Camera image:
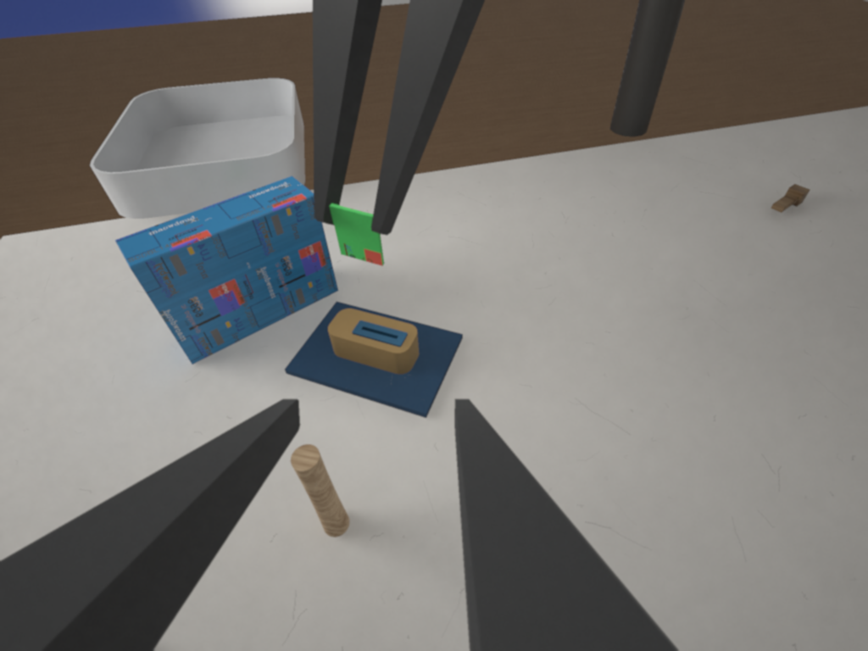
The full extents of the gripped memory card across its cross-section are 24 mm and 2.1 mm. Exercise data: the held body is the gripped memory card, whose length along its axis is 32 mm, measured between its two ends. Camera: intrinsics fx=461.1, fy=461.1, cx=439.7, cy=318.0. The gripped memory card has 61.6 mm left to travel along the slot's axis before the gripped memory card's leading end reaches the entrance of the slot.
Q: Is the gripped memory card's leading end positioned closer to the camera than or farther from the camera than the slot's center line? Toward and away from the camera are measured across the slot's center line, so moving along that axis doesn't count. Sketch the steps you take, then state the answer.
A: Leading end at x=362, y=259, slot at x=379, y=332
Gap along the axis ≈ 61.6 mm
Pushed straight in, it lands at x=376, y=338
Its miss has a component of 5.2 px closer to the camera
Scale that way ≈ 1.18 px/mm
Offset = 5.2 / 1.18 = 4.4 mm
So: closer
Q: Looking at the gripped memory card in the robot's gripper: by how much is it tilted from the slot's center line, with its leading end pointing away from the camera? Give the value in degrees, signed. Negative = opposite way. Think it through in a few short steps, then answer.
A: If it were straight, the gripped memory card would be seen about 53° from end-on
It's seen about 45° from end-on
Its top leans 53 - 45 = 8° closer to the camera, so its leading end points farther from the camera
So: 8
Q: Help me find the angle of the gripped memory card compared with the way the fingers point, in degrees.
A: 49 deg
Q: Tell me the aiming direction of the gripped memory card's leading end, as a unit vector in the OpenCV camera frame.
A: [0.00, 0.61, 0.80]
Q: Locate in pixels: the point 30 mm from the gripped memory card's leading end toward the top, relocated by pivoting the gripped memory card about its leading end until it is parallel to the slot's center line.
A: x=353, y=209
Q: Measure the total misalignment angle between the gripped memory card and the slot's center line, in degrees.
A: 7 deg
